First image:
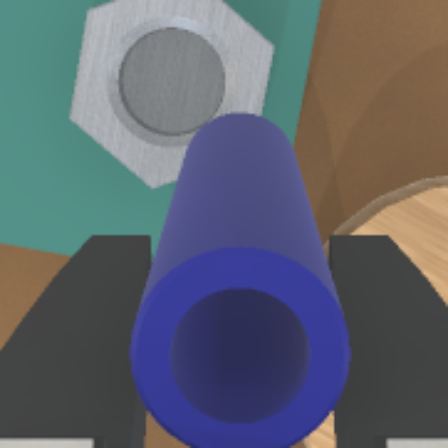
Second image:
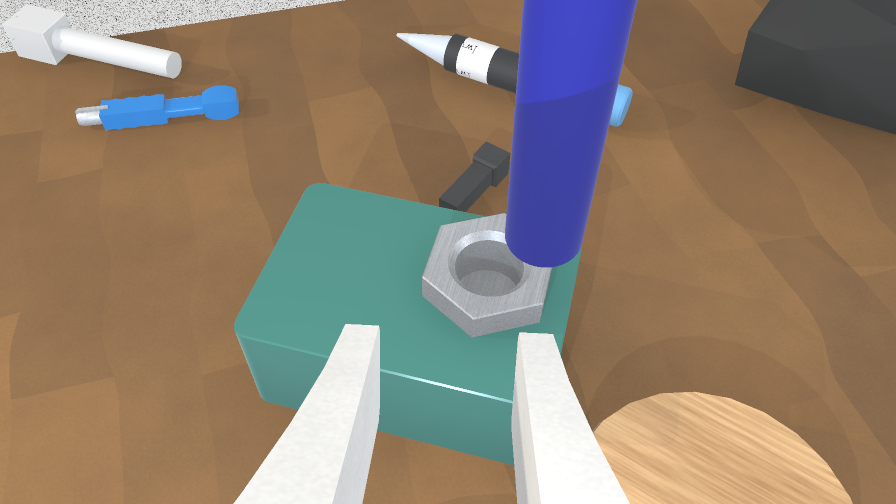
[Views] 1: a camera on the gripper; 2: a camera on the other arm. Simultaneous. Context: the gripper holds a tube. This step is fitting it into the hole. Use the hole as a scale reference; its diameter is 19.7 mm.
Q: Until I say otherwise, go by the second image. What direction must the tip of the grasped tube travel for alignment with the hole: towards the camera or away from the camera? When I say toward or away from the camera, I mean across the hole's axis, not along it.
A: away

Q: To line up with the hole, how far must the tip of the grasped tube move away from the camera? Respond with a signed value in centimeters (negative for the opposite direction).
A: 1.27

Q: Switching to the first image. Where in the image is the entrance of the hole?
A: [171, 82]

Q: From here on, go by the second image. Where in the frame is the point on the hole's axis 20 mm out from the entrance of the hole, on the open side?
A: [494, 215]

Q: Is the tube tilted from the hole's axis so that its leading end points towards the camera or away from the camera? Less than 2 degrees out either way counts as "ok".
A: away

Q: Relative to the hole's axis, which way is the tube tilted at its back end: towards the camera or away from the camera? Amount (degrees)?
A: 4 degrees towards

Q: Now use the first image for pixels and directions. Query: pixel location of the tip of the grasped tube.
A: [240, 169]

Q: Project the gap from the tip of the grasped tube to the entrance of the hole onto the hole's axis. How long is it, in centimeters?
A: 2.93 cm

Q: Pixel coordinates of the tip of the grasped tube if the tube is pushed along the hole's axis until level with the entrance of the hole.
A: [236, 157]

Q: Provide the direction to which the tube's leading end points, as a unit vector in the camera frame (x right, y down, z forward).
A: [0.00, -0.22, 0.98]

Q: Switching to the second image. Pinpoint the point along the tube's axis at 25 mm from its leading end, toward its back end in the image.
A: [554, 165]

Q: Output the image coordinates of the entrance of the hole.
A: [489, 262]

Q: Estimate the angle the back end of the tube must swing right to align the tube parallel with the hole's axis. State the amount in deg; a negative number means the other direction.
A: 1

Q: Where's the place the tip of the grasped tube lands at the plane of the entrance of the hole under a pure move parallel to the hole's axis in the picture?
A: [531, 305]

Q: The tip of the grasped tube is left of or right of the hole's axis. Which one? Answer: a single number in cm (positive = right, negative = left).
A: 1.29

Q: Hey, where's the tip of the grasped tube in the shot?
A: [543, 235]

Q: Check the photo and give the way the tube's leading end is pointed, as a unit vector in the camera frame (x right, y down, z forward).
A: [0.02, 0.57, 0.82]

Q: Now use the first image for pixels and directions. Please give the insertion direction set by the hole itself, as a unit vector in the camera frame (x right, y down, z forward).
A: [-0.02, -0.16, 0.99]
